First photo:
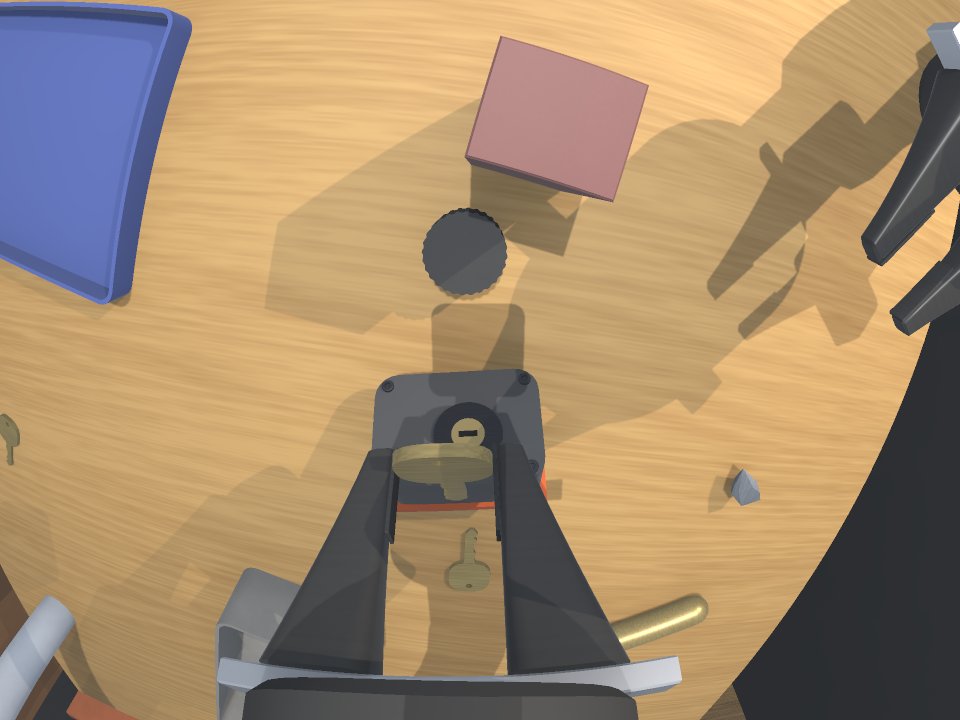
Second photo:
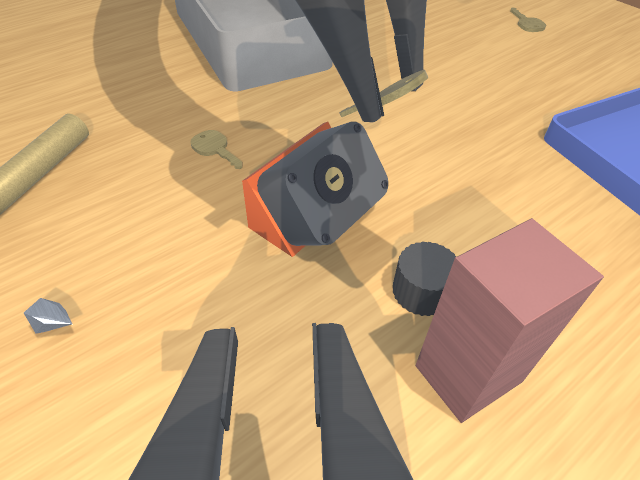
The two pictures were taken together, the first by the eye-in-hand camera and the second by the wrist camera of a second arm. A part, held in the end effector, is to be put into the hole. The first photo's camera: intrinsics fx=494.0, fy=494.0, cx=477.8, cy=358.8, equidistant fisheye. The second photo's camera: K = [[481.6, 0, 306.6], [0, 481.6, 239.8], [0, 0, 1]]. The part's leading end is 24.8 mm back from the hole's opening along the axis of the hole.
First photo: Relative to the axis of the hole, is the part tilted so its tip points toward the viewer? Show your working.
If it were straight, the part would be seen about 16° from end-on
It's seen about 13° from end-on
Its back end leans 16 - 13 = 3° toward the viewer, so its tip points away from the viewer
So: No
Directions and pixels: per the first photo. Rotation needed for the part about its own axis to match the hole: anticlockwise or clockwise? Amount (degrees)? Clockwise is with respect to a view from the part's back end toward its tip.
0 deg
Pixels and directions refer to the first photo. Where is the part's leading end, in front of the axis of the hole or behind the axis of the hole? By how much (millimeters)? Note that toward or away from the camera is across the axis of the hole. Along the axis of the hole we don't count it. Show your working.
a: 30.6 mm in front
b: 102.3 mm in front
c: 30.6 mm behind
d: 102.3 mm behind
The first photo: tip at (456, 497), hole at (467, 433)
The second photo: tip at (341, 113), hole at (334, 179)
Let g be the gap along the axis, d the offset away from the first photo's camera, and s the offset to the right in the first photo
s ≈ -9.3 mm
In the first photo it looks -19.3 mm out along the axis: 0.38 g + 0.92 d + 0.06 s = -19.3
In the second photo it looks 9.0 mm out along the axis: 0.66 g + 0.43 d - 0.62 s = 9.0
Solving: g = 24.9 mm, d = -30.6 mm
So: a
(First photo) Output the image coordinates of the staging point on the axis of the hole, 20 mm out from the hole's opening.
(463, 412)
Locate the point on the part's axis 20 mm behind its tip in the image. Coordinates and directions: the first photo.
(450, 482)
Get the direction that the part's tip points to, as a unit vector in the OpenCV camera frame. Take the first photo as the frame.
[0.05, 0.47, 0.88]
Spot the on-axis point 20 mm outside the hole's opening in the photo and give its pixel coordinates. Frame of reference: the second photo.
(359, 174)
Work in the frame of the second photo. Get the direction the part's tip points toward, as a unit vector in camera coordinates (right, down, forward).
[-0.57, 0.06, 0.82]
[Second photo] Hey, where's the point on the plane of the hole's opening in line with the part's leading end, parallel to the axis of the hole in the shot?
(310, 124)
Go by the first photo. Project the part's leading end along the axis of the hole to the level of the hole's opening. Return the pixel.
(463, 514)
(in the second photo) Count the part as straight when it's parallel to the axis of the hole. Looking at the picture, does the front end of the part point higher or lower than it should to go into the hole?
lower
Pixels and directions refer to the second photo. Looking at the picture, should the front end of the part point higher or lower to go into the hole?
higher
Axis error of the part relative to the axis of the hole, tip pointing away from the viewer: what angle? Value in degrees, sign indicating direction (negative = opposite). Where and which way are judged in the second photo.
+1
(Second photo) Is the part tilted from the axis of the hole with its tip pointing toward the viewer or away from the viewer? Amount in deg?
1 deg away
